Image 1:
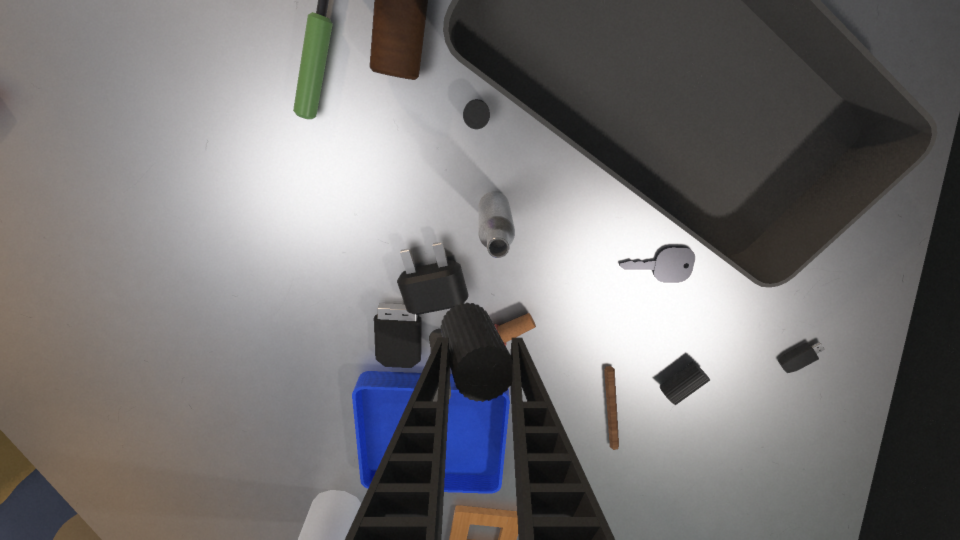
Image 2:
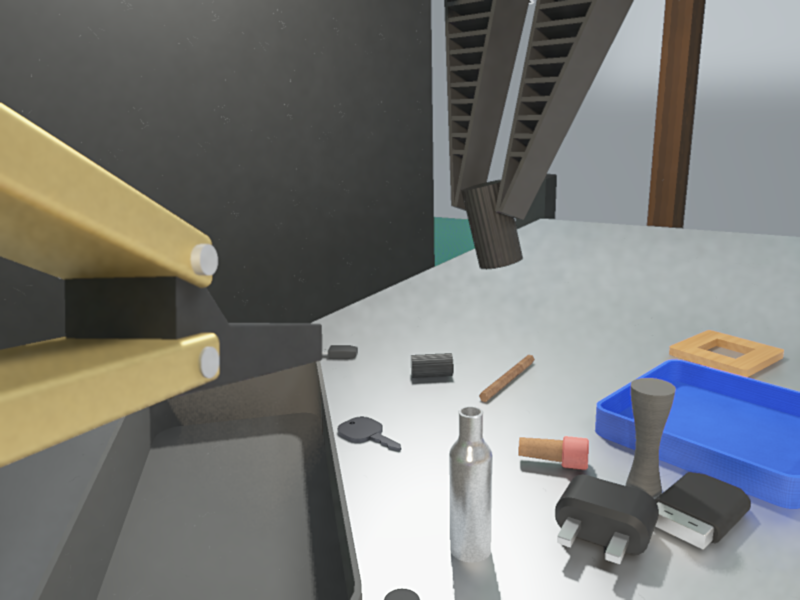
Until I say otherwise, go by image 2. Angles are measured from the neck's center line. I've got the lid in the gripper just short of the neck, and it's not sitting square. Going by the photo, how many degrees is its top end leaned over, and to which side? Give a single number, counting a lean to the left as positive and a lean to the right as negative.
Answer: 13°
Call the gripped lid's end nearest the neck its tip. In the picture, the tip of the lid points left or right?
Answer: right
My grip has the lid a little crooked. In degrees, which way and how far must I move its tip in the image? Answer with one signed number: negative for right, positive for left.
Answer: 13°
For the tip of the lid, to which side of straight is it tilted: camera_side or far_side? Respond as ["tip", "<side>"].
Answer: ["tip", "camera_side"]
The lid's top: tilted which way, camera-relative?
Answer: Away from the camera.
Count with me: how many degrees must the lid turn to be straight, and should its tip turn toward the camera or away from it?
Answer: 2 degrees, away from the camera.
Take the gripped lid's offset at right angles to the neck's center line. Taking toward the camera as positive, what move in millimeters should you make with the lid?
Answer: -7.5 mm
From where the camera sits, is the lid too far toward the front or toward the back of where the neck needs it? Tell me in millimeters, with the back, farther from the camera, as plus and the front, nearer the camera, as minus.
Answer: -7.5 mm
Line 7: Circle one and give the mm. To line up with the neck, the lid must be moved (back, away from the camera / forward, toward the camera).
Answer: Back, away from the camera, 7.5 mm
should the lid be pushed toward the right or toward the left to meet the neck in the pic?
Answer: toward the left
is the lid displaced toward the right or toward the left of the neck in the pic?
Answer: toward the right
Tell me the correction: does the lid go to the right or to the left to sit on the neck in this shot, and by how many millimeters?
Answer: To the left, 12.1 millimeters
